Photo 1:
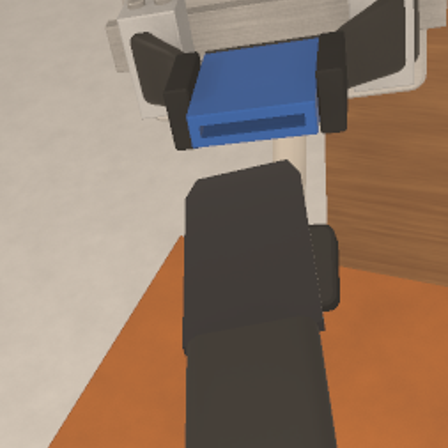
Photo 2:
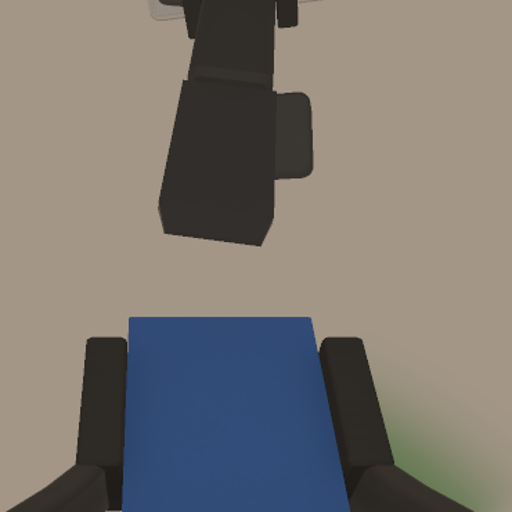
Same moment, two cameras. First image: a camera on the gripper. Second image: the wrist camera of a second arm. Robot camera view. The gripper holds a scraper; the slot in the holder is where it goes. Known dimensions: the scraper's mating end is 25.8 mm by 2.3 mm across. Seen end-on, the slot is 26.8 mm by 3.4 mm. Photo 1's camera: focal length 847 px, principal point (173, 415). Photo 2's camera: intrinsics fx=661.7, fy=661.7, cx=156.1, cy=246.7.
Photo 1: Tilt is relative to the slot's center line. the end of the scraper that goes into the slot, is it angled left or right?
left
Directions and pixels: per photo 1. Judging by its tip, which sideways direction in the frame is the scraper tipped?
Left
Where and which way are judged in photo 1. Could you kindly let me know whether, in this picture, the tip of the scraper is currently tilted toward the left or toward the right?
The tip is tilted toward the left.
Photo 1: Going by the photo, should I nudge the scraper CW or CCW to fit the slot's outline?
Nudge it 3° CW.
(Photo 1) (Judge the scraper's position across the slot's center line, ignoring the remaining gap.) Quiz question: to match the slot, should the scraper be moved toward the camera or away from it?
Away from it
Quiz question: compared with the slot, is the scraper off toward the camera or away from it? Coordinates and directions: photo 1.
Toward it
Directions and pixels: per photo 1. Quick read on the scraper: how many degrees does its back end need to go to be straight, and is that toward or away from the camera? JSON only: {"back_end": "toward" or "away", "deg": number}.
{"back_end": "away", "deg": 2}
